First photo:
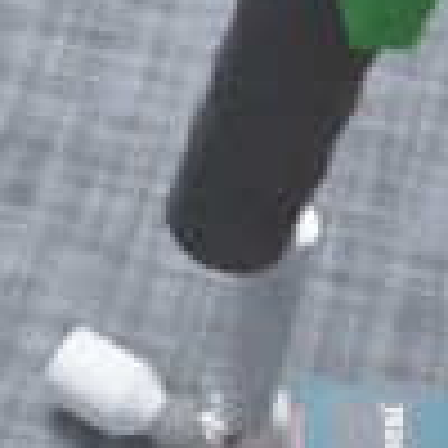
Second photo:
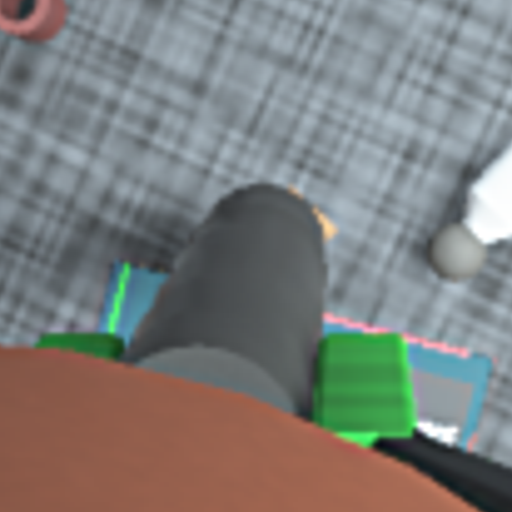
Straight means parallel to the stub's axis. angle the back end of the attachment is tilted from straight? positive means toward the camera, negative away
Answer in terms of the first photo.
-2°
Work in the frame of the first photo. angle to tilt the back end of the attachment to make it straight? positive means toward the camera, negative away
+2°
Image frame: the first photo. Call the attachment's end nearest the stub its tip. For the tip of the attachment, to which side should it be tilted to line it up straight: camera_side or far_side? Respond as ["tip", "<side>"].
["tip", "far_side"]
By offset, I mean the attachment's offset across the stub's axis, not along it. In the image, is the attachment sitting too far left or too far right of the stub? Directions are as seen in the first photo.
Left
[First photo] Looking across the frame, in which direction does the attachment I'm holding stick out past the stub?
To the left.
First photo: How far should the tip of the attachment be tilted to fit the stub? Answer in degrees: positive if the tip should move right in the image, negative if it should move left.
+8°
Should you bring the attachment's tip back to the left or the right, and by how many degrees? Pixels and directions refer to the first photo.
The right, 8°
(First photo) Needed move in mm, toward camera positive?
-2.4 mm
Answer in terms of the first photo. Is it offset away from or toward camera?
Toward
